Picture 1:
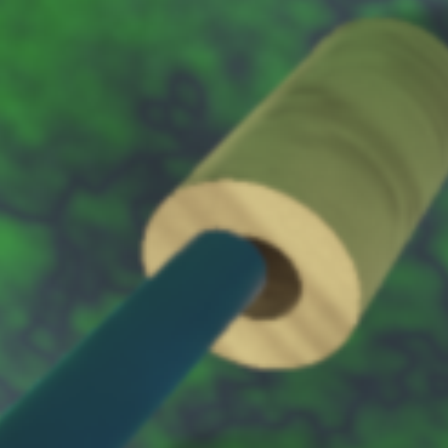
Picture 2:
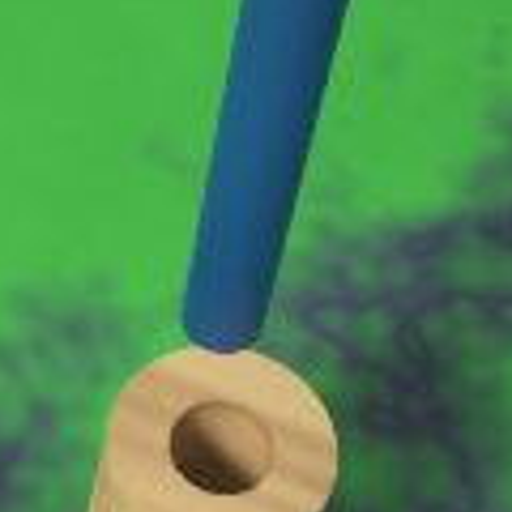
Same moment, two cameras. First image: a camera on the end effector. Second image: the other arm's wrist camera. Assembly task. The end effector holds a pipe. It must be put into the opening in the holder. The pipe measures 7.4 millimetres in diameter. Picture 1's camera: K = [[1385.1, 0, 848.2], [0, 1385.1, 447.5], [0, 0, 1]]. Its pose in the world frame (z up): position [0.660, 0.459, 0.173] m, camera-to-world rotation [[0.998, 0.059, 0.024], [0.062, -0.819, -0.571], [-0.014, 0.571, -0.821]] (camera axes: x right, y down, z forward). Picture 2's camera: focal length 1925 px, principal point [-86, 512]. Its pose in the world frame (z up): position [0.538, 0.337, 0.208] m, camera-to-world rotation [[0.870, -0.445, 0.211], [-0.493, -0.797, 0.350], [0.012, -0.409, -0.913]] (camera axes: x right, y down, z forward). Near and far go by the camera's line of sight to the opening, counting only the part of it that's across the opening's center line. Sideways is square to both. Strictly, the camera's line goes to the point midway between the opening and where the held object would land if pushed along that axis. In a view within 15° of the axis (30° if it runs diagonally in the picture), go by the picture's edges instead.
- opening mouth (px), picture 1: [252, 278]
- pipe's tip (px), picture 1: [224, 266]
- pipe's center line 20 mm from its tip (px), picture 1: [129, 365]
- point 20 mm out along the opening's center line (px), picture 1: [169, 385]
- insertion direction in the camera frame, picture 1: [0.01, -0.57, 0.82]
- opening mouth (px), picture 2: [222, 447]
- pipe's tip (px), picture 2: [222, 318]
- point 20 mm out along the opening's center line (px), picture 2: [260, 340]
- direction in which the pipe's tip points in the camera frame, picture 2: [0.01, 0.48, 0.88]
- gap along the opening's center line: 10.6 mm
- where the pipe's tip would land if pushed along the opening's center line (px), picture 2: [204, 375]
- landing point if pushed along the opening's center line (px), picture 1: [266, 216]

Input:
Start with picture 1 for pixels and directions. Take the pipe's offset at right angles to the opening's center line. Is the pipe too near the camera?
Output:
Yes

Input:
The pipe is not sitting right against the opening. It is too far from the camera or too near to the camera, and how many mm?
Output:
Too near to the camera, by 7.0 mm.

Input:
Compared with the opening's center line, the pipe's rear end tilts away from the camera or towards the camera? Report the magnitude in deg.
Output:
4° towards

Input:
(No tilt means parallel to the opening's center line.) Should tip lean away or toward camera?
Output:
toward

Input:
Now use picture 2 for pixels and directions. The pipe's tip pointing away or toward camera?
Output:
toward

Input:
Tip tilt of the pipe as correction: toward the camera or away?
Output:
As correction, the tip should be tilted 4° away from the camera.

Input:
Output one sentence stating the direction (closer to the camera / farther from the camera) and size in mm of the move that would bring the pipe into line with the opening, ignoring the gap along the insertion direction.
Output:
Move it 6.6 mm closer to the camera.
